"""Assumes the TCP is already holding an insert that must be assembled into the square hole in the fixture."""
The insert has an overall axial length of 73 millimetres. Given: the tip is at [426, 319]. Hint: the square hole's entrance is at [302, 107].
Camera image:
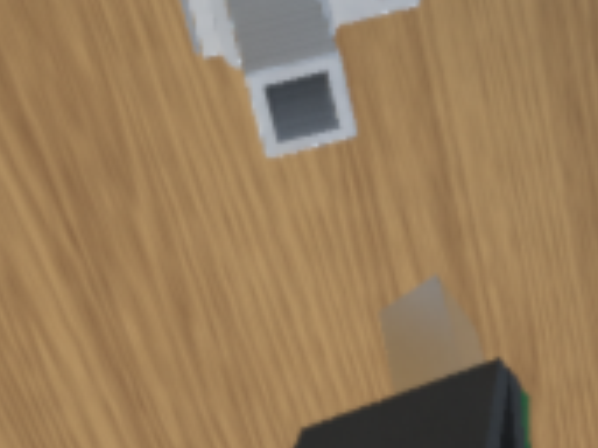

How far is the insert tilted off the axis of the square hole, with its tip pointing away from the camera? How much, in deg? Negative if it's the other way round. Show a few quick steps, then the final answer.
If it were straight, the insert would be seen about 35° from end-on
It's seen about 24° from end-on
Its back end leans 35 - 24 = 11° towards the camera, so its tip points away from the camera
So: 11
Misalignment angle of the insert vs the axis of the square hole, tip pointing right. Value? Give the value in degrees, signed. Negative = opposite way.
2
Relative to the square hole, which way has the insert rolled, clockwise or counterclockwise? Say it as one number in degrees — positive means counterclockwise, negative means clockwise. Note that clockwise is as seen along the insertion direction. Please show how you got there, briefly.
Across its tip, its midline runs from [397, 338] to [455, 300]
Matched to the square hole, that would run from [392, 327] to [460, 311]
So it's rolled about 22° counterclockwise
So: 22
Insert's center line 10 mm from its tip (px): [437, 360]
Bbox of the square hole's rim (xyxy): [263, 70, 340, 143]
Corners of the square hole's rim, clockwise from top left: [263, 86], [327, 70], [340, 128], [277, 143]
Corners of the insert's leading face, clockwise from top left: [378, 312], [436, 273], [474, 326], [416, 364]
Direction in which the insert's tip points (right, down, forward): [-0.10, -0.46, 0.88]
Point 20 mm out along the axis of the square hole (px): [327, 186]
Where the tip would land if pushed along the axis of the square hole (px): [346, 97]
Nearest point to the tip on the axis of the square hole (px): [372, 331]
